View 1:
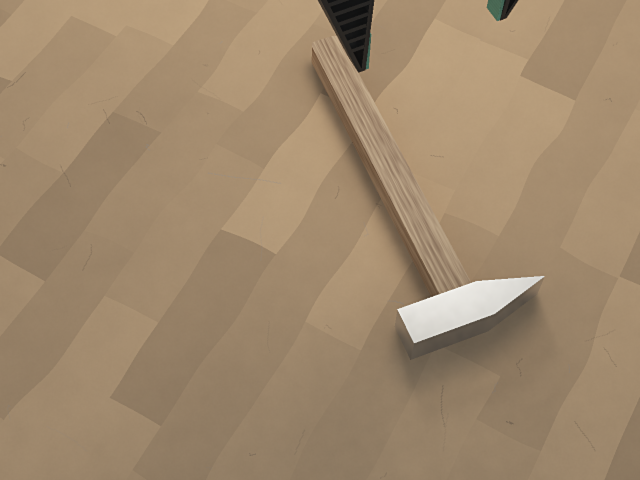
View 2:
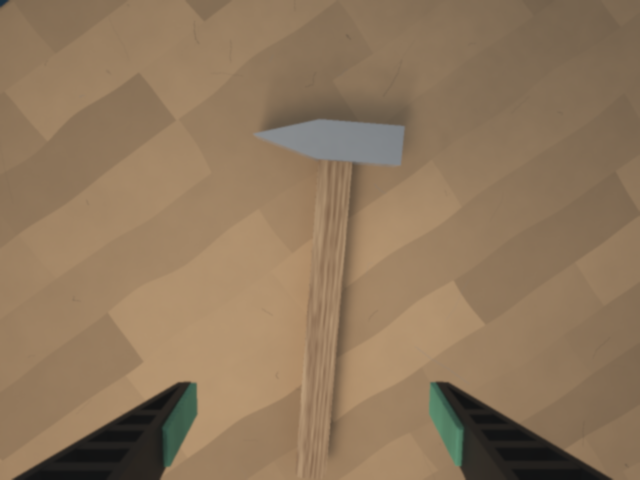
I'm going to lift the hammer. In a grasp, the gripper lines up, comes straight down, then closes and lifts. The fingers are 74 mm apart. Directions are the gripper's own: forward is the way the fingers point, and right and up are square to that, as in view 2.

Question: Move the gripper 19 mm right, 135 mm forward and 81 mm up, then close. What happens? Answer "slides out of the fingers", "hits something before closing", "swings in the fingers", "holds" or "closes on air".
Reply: holds

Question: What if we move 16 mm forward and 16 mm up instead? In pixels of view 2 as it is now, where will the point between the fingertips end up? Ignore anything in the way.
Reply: (314, 331)

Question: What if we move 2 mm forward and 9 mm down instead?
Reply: (313, 420)

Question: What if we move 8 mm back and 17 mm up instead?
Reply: (313, 357)

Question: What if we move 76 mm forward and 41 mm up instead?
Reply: (314, 240)
